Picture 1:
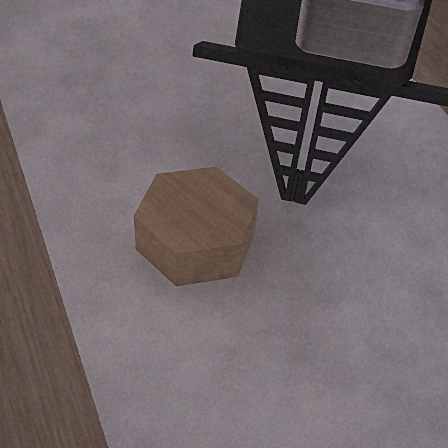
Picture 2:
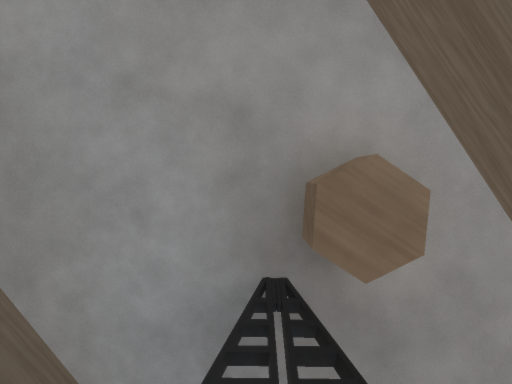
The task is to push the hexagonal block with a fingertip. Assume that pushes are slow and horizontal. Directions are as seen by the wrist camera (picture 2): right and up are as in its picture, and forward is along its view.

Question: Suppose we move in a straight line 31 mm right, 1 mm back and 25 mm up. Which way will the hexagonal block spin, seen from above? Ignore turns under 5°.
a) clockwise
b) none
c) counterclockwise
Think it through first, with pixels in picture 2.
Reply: The push goes from (274, 282) to (331, 236).
In picture 2, it goes mostly right.
The center of mass is at (360, 215). Projected to the push's height, it's at (354, 213).
The push's line passes through the center of mass.
Pushing right, through the center of mass, slides it with almost no turn.
Answer: b

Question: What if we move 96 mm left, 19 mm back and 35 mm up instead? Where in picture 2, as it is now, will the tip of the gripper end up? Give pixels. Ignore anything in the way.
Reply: (76, 222)

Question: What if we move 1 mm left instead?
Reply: (272, 282)
